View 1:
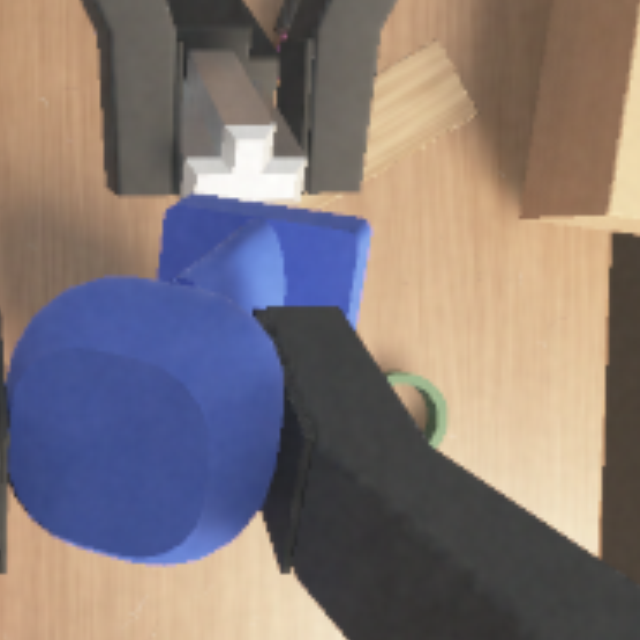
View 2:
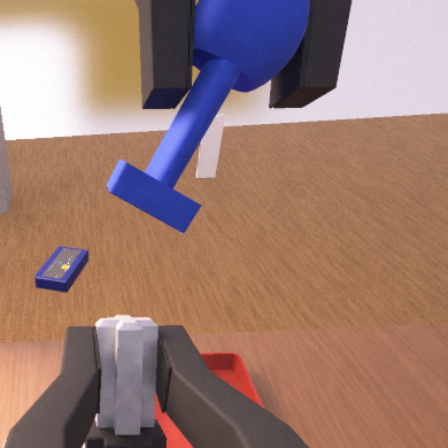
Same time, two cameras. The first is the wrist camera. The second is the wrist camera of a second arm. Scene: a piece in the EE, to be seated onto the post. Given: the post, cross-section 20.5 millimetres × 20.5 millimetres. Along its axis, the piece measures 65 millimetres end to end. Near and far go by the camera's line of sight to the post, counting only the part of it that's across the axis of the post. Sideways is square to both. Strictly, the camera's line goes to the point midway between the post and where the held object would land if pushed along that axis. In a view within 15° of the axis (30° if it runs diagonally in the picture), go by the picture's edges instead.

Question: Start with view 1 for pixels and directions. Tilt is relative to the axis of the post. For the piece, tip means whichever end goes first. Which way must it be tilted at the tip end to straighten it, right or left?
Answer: left

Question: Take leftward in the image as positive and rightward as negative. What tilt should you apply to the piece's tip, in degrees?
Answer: 18°

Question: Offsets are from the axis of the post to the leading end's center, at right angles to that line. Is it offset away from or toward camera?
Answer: Toward

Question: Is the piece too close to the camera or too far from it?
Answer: Too close

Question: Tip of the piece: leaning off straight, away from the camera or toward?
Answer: Away

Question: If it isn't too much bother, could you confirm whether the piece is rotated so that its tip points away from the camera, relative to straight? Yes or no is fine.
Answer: Yes

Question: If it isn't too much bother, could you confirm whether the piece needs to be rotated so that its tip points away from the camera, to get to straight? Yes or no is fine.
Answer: No

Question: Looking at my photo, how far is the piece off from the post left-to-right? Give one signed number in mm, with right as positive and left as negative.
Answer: -4.0 mm

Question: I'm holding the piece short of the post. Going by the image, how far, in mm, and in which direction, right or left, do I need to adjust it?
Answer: 4.0 mm, right

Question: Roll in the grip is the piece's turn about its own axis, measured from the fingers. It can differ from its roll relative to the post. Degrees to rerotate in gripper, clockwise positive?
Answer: -3°
